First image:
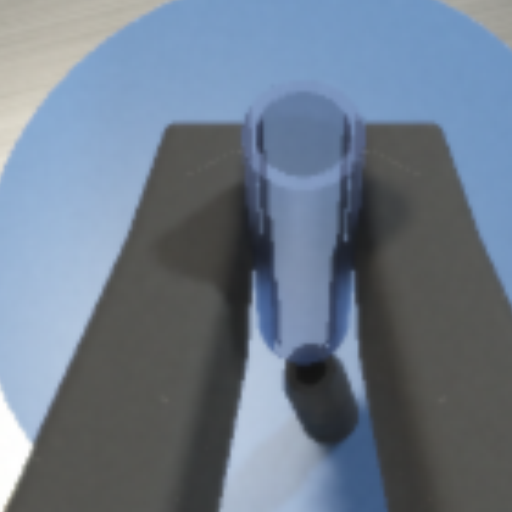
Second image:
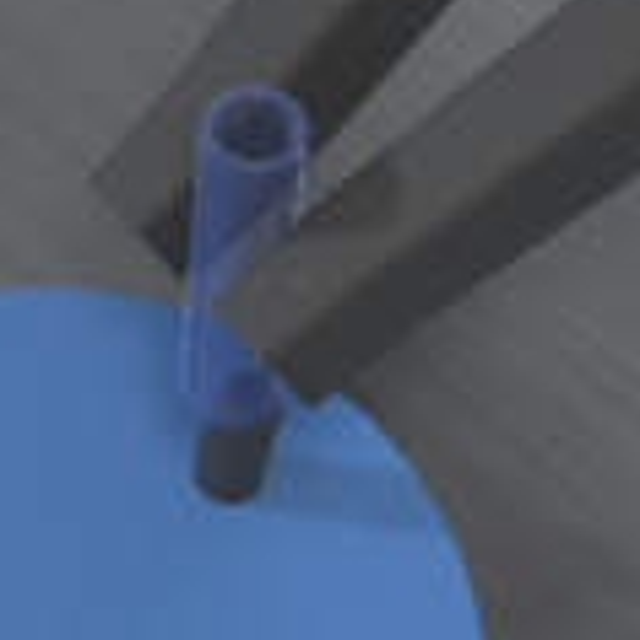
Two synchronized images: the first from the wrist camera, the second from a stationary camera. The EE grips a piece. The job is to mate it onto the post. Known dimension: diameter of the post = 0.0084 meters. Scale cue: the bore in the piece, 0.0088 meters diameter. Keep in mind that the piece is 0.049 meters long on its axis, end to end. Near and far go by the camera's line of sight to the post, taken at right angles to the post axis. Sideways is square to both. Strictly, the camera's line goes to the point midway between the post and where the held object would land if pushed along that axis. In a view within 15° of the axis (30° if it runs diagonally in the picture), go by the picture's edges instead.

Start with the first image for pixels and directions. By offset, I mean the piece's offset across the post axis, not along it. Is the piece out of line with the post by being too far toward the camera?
No
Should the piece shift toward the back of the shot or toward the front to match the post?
Toward the front
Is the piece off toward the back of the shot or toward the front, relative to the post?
Toward the back
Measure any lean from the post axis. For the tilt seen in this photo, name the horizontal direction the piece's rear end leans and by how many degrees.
Right, 7°
